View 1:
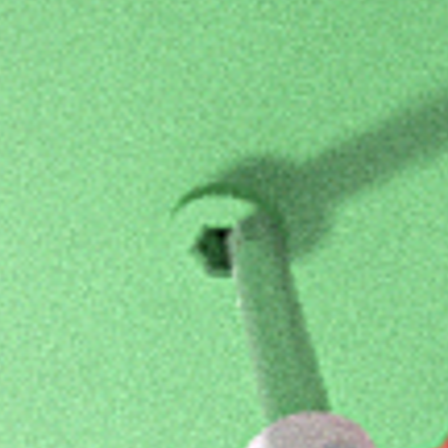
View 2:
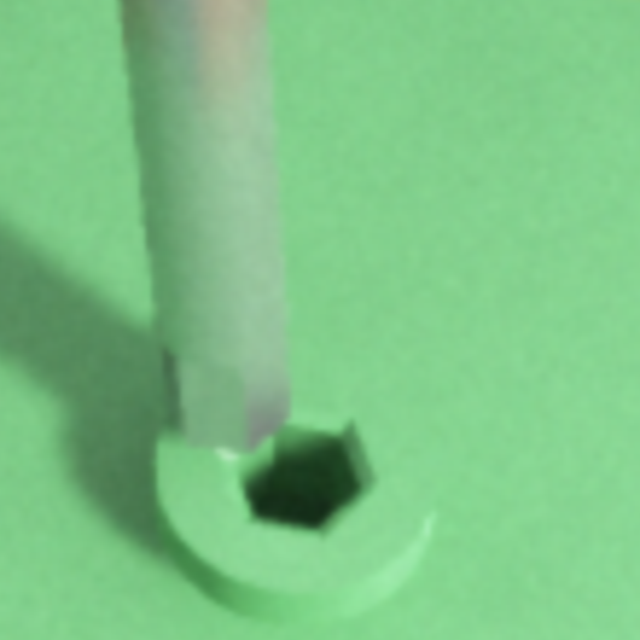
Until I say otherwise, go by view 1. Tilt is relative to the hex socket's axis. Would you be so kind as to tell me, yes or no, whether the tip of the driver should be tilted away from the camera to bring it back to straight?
No
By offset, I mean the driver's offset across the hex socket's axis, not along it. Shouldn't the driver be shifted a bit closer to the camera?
No
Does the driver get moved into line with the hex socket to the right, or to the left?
left
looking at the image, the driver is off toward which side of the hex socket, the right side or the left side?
the right side
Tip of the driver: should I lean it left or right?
Right.
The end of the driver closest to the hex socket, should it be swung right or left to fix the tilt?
It should be swung right.
